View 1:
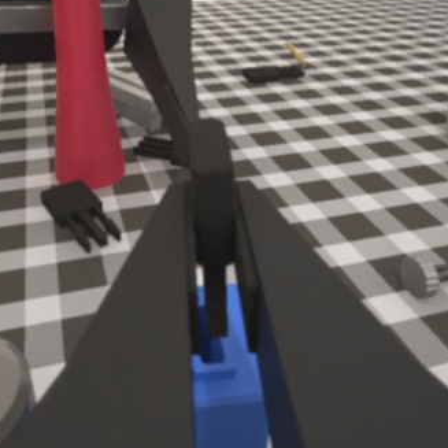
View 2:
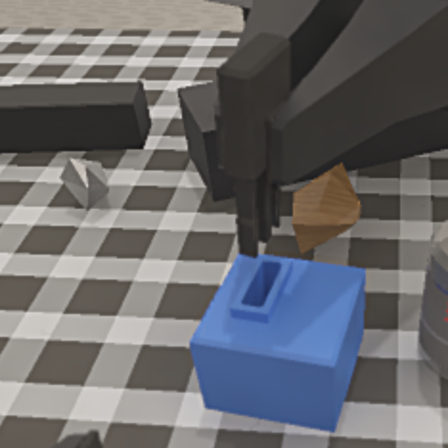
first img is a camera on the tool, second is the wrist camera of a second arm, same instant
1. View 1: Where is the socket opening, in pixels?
(207, 332)

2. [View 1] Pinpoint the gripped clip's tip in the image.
(214, 311)

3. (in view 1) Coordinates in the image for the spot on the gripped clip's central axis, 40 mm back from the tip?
(209, 162)

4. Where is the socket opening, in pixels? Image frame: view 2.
(262, 283)

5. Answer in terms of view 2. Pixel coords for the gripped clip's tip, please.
(260, 238)

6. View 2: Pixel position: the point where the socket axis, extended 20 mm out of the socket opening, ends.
(254, 216)

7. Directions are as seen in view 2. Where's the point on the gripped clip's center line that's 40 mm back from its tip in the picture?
(255, 76)

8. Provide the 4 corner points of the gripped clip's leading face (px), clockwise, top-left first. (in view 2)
(264, 220), (281, 224), (256, 258), (238, 254)

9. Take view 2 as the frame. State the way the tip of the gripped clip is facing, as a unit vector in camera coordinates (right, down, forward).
[-0.05, 0.69, 0.73]

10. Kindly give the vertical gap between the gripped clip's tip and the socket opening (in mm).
10.9 mm

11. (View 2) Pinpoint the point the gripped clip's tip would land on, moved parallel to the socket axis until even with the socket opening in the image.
(264, 273)

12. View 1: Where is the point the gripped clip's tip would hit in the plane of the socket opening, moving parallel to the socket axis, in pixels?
(213, 344)

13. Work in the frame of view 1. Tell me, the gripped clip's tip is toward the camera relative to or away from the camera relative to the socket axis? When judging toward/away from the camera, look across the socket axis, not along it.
Toward

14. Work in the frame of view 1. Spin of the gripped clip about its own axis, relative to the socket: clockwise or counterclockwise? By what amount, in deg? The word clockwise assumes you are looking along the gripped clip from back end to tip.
Clockwise, 6.3°

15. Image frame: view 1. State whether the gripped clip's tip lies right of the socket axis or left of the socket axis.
Right

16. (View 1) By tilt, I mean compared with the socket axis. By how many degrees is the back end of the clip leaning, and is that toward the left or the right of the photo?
3.7°, toward the left.

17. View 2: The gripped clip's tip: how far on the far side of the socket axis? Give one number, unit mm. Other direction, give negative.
3.7

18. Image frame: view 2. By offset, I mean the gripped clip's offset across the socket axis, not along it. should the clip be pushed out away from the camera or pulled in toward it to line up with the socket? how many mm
pulled in toward the camera, 3.7 mm
